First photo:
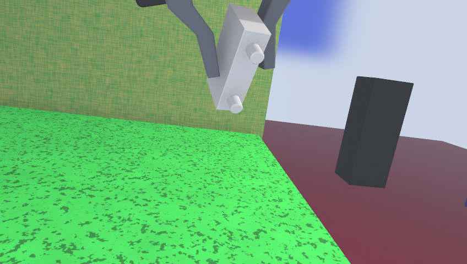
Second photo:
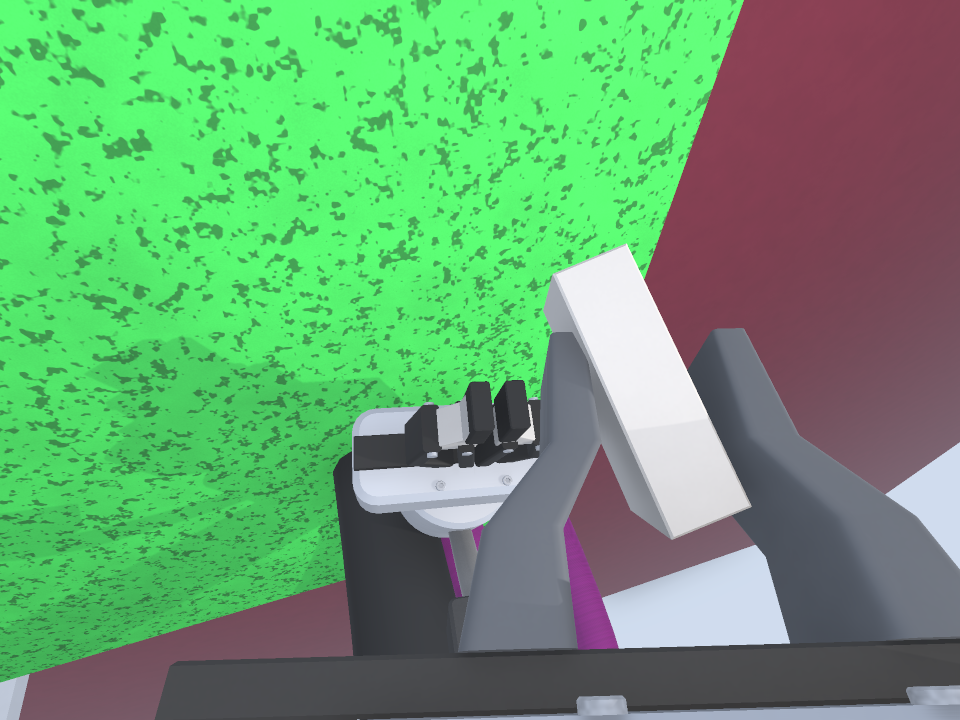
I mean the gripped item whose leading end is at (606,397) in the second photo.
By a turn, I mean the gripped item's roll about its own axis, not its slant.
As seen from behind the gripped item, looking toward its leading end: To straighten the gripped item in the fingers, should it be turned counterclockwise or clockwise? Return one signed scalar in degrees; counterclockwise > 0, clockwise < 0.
-21
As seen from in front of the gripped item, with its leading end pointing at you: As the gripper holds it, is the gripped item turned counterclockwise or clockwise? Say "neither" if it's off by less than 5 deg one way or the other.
Clockwise
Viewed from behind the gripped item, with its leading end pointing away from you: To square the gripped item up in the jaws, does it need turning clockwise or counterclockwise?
Clockwise
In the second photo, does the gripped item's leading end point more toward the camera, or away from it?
Away
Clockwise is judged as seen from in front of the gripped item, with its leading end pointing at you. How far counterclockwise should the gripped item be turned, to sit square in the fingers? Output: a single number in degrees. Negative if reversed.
+21
